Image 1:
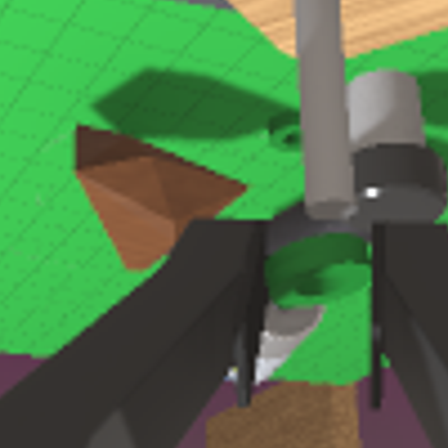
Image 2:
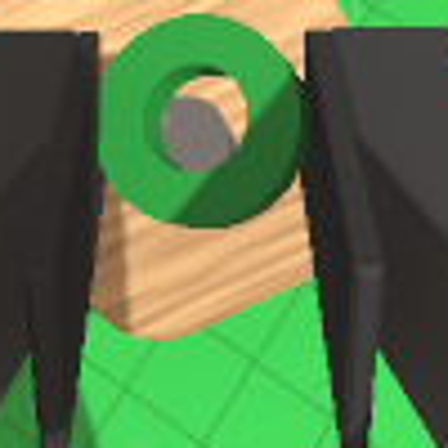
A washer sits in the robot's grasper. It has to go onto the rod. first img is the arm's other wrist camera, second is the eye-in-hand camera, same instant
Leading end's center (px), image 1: (315, 255)
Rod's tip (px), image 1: (331, 210)
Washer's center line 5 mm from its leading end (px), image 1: (322, 285)
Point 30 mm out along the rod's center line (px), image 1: (344, 398)
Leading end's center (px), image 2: (211, 126)
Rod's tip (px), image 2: (184, 139)
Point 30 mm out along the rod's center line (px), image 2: (130, 77)
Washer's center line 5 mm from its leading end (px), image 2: (194, 117)
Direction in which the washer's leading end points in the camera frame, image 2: [0.24, 0.24, 0.94]
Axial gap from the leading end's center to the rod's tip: 7.4 mm
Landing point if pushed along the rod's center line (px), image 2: (218, 137)
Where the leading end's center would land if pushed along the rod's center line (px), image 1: (312, 211)
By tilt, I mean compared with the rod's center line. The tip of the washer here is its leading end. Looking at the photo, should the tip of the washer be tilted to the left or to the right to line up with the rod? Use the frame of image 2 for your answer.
To the left.
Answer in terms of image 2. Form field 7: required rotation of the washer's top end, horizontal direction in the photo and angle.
Right, 10°
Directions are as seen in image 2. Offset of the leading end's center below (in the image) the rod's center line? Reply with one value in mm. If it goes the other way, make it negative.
-0.1
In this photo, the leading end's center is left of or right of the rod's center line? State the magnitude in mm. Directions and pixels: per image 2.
Right, 2.9 mm
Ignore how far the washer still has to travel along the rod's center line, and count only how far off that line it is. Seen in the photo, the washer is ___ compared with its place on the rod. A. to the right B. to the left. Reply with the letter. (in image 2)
A
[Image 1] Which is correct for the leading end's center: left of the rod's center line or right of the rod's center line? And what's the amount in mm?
Left, 2.9 mm
